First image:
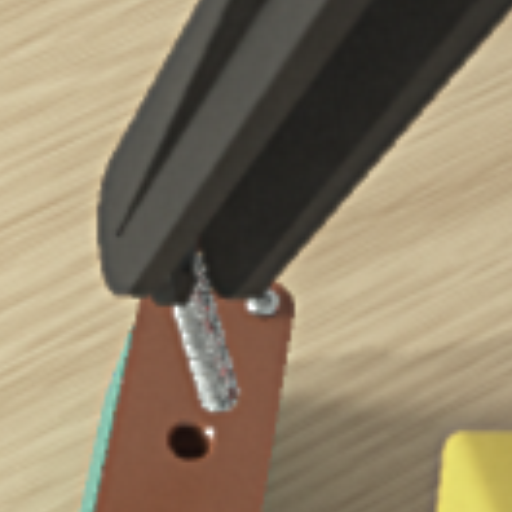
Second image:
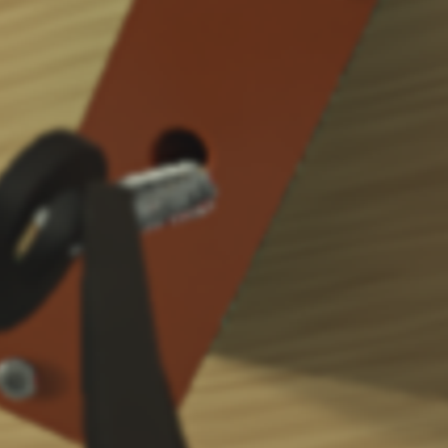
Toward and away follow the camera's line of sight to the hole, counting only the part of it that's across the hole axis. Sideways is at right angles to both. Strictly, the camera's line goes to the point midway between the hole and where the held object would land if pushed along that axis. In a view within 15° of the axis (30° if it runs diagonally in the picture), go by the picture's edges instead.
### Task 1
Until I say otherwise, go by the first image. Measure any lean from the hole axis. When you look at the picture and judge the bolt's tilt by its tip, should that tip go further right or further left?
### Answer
The tip should go further left.
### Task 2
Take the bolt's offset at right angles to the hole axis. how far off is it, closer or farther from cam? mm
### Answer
farther, 1 mm
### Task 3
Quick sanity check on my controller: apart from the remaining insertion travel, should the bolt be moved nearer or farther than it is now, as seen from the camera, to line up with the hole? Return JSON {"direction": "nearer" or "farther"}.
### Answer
{"direction": "nearer"}
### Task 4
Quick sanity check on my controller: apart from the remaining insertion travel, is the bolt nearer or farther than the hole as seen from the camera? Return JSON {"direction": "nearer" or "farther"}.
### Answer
{"direction": "farther"}
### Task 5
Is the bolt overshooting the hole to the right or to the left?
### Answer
right
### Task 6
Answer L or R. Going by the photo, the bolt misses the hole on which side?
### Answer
R
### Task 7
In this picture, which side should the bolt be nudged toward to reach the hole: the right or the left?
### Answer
It should be nudged toward the left.
